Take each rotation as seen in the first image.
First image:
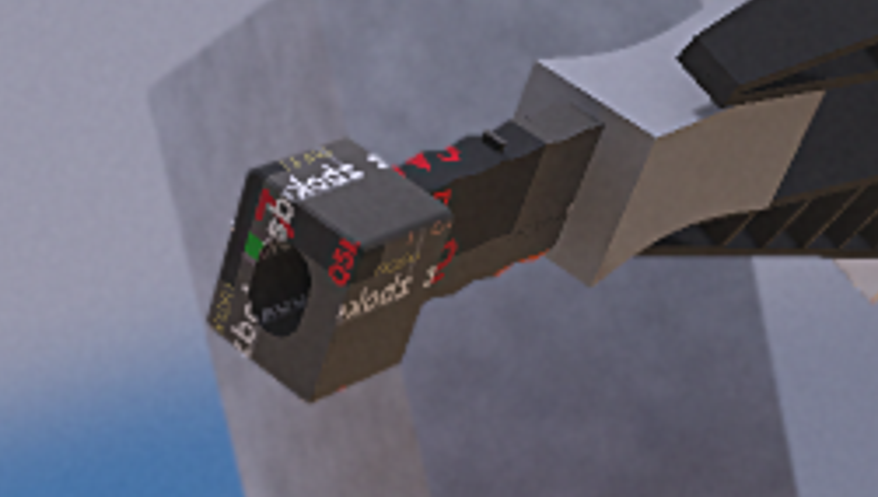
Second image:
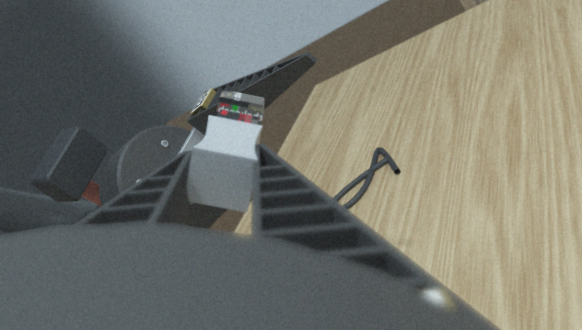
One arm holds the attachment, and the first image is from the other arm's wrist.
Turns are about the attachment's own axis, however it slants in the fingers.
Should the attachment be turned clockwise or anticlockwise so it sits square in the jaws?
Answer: clockwise

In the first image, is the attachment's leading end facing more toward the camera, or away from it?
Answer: toward

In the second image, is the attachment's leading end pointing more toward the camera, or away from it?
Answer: away
